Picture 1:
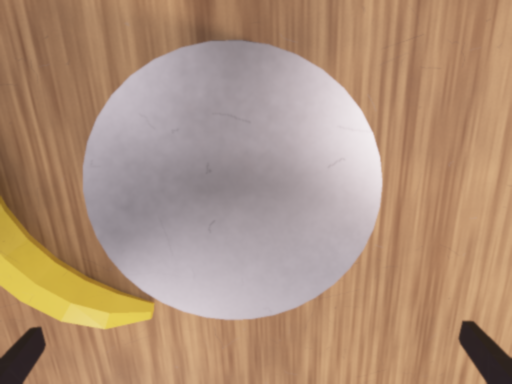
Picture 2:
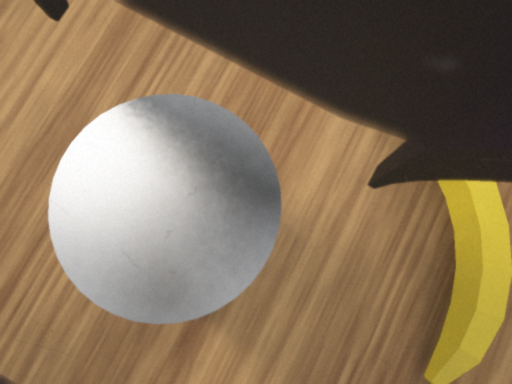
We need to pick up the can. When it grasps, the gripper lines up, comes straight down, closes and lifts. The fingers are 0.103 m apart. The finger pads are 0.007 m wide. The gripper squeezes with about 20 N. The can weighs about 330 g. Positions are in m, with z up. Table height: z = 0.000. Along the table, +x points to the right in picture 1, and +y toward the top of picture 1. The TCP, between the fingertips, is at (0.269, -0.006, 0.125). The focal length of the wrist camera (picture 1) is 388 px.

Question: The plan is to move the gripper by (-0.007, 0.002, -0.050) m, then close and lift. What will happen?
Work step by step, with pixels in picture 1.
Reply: Open fingertips: (91, 234) and (374, 230)
Their height above the table: 0.076 m
Way in: clear.
The fingers overlap it by 0.046 m from their tips.
They meet a corner or a slope.
That's too steep for friction to hold.
Answer: It slips out as the fingers close.

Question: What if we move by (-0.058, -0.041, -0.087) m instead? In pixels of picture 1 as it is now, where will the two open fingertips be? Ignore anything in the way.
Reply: (28, 278) and (238, 275)

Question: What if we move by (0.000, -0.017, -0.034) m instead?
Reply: (102, 305) and (401, 301)
